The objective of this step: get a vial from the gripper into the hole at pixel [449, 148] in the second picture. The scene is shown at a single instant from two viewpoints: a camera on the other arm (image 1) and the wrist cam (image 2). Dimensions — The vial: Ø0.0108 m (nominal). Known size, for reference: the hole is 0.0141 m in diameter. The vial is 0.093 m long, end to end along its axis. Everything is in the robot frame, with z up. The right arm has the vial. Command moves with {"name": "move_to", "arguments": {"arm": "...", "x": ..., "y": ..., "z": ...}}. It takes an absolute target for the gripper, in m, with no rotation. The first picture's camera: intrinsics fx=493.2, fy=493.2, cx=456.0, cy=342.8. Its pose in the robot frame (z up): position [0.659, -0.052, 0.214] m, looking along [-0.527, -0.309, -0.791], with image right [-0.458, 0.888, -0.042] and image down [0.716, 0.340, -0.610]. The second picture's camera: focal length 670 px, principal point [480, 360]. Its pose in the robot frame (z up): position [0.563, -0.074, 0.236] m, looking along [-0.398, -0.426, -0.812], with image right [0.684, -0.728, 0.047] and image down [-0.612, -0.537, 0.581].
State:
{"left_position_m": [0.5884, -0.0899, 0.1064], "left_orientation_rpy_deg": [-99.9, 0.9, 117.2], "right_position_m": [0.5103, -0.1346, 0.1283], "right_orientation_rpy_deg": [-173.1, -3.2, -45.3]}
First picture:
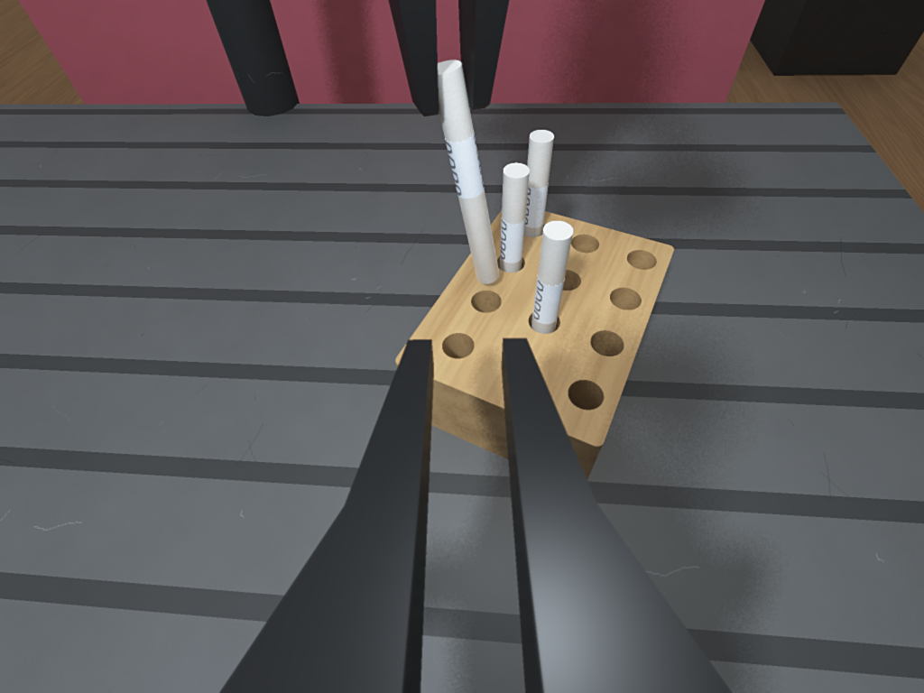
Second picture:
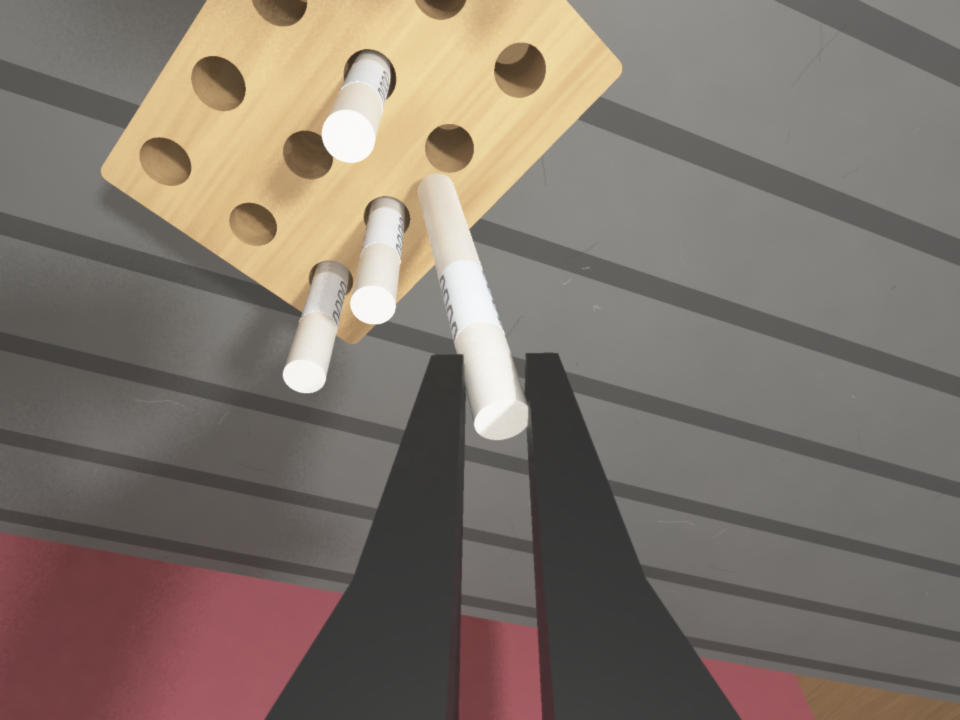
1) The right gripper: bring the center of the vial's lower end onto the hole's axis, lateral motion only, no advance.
{"name": "move_to", "arguments": {"arm": "right", "x": 0.5206, "y": -0.1308, "z": 0.1283}}
